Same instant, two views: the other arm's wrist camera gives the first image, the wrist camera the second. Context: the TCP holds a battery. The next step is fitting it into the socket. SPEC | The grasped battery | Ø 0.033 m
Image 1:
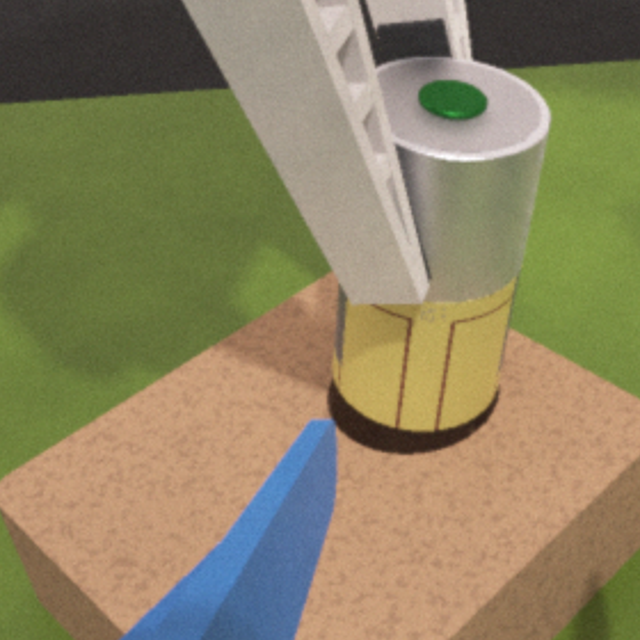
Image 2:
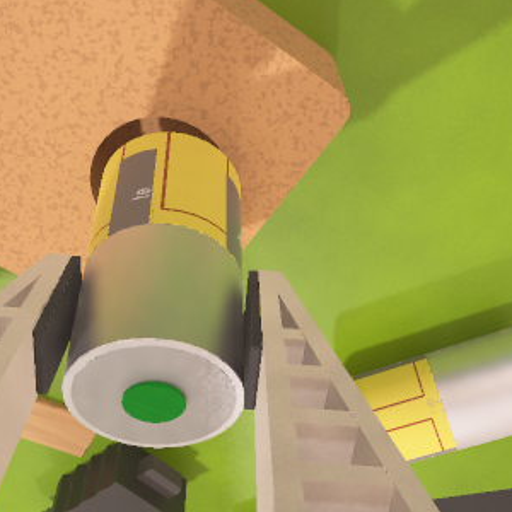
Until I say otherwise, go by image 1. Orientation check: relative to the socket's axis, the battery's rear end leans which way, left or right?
Right
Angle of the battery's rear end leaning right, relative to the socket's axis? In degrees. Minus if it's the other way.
9
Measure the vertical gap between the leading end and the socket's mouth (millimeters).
2.9 mm
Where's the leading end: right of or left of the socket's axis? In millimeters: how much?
Right, 0.9 mm
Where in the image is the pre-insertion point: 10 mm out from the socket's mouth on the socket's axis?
(409, 352)
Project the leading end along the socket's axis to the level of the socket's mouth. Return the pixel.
(417, 381)
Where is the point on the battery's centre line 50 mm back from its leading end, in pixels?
(444, 158)
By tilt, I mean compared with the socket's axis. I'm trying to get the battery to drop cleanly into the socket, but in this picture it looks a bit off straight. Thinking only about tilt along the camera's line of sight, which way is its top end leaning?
Toward the camera
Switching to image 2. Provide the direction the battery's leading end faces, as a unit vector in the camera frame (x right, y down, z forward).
[-0.01, -0.74, 0.67]
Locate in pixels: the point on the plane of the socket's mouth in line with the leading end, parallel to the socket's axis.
(172, 186)
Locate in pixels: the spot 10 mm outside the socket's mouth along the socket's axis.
(157, 205)
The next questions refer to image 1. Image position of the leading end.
(416, 370)
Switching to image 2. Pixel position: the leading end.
(171, 191)
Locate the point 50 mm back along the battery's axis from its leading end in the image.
(158, 352)
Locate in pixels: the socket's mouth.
(161, 185)
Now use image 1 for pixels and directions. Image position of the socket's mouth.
(413, 390)
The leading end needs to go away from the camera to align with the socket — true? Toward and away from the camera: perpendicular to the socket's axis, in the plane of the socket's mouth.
No
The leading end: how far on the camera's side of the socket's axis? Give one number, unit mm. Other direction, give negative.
-2.6
